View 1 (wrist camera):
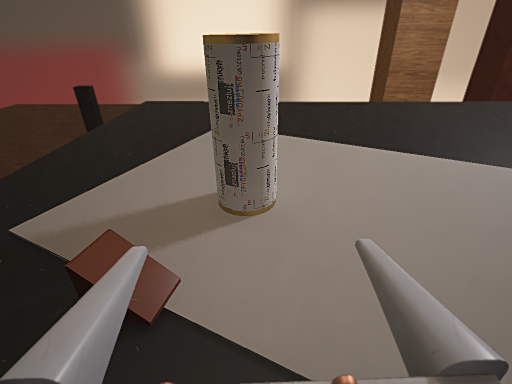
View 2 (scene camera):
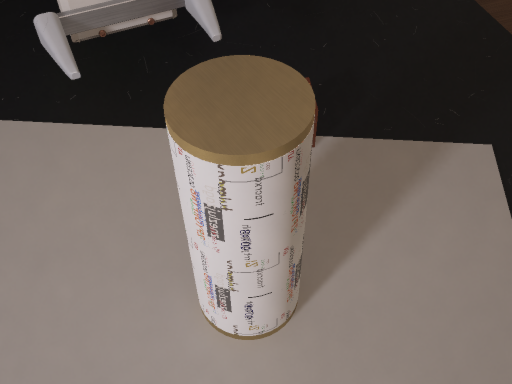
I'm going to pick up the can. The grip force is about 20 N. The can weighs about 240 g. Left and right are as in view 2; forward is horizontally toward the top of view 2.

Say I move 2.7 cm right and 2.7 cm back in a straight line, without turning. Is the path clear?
Yes.
